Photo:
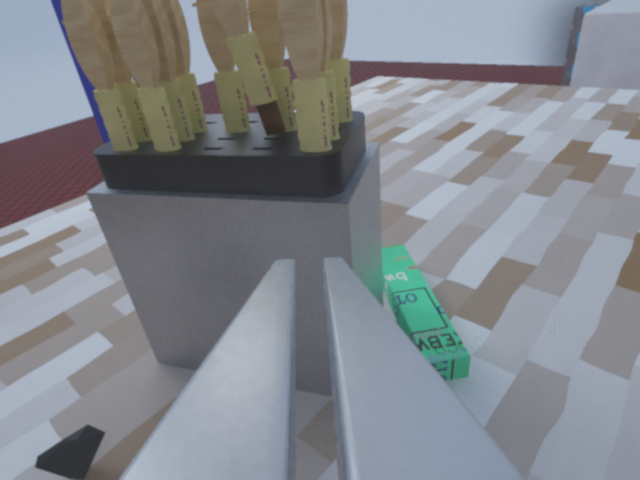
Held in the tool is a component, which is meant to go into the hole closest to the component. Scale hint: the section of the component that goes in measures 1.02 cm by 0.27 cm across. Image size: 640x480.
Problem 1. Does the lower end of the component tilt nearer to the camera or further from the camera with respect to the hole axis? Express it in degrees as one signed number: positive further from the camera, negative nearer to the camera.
2
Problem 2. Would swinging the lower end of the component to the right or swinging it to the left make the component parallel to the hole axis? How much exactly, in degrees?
10° left
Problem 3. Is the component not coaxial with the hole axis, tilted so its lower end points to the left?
no
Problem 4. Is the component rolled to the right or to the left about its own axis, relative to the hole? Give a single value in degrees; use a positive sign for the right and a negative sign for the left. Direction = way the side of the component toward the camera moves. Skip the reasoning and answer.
-3
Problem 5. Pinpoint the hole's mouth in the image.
(273, 138)
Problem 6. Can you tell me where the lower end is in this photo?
(275, 133)
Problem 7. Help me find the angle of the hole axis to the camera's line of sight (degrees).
72
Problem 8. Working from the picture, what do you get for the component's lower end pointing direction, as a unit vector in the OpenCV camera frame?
[0.28, 0.78, 0.55]
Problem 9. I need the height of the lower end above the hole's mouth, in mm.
1.3
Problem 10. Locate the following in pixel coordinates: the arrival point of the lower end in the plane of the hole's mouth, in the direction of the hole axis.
(275, 136)
